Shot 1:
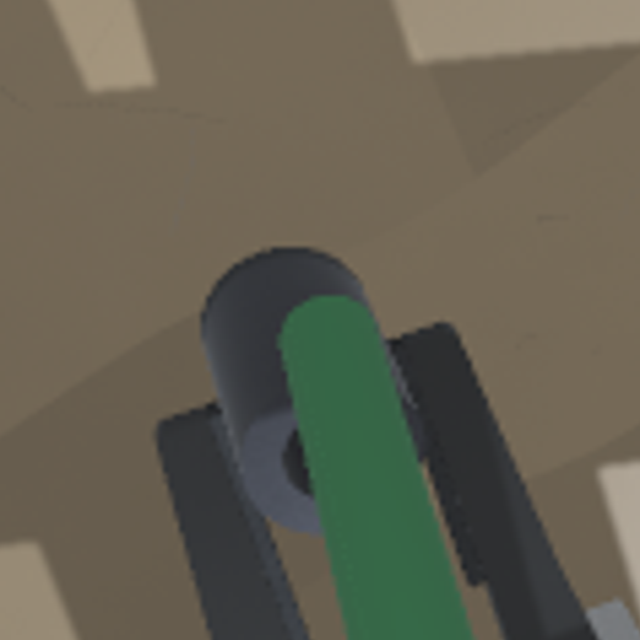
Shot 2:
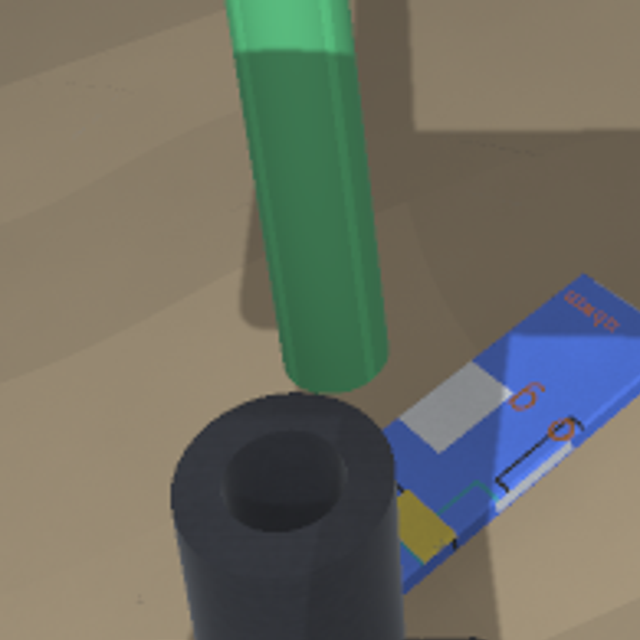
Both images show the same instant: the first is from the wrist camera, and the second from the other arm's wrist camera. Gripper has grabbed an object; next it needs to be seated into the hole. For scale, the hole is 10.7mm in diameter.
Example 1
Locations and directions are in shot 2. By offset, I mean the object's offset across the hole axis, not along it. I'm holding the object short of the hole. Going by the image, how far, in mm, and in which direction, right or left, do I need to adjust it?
5.7 mm, left
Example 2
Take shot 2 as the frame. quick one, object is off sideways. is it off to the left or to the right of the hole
to the right
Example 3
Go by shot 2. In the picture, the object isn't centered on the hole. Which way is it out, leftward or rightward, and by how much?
Rightward, 5.7 mm
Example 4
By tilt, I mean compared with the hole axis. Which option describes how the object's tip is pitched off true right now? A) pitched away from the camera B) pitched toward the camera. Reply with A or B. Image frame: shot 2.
B
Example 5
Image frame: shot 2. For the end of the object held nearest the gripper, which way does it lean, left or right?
left
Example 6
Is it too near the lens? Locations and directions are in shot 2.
No
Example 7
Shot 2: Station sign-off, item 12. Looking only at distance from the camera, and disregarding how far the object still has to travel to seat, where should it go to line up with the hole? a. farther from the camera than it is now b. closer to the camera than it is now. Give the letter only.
b
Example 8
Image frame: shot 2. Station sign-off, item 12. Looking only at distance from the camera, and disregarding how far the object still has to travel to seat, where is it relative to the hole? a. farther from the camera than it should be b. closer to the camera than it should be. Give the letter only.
a
